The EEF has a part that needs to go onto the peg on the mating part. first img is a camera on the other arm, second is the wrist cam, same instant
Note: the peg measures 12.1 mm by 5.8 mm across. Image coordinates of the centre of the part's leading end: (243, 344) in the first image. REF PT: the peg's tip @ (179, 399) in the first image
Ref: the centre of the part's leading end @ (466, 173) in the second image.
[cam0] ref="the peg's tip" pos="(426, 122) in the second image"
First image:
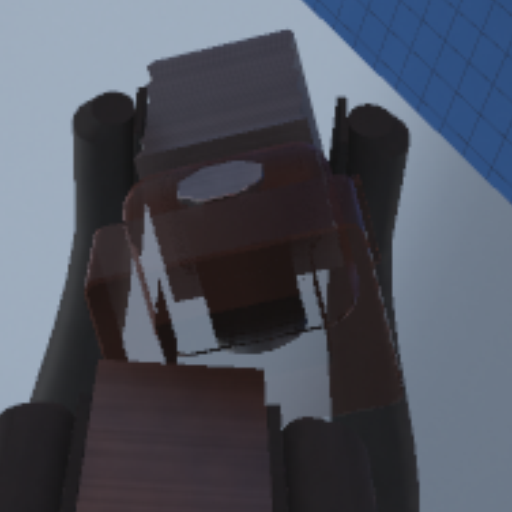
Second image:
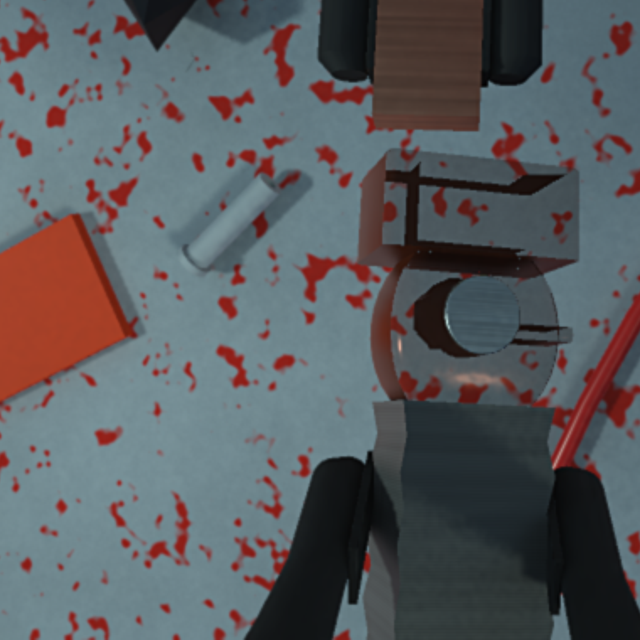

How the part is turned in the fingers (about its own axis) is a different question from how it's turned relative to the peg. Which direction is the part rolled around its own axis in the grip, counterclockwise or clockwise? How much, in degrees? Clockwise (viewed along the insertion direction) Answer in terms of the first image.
Clockwise, 17 degrees

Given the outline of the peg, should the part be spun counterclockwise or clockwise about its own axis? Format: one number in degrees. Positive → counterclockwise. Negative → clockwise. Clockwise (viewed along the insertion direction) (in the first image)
17

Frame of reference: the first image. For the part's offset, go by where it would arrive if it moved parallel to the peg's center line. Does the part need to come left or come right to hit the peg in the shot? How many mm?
Left, 5 mm

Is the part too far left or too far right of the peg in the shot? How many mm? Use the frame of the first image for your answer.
Right, 5 mm

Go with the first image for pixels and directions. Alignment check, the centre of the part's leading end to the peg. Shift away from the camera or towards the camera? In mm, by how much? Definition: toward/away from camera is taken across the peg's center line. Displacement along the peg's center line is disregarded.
Away, 2 mm

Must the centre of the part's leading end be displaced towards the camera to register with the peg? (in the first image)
No
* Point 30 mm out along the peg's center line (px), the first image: (186, 234)
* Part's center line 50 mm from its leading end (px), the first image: (236, 123)
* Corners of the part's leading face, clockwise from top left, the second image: (389, 146), (581, 167), (531, 196), (360, 179)
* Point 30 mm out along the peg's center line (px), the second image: (415, 390)
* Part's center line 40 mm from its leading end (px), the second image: (455, 542)
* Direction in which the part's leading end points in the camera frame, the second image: [0.04, -0.97, 0.25]
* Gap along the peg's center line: 5 mm
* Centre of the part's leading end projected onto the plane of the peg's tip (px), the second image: (467, 129)
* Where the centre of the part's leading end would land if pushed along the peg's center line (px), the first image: (245, 378)
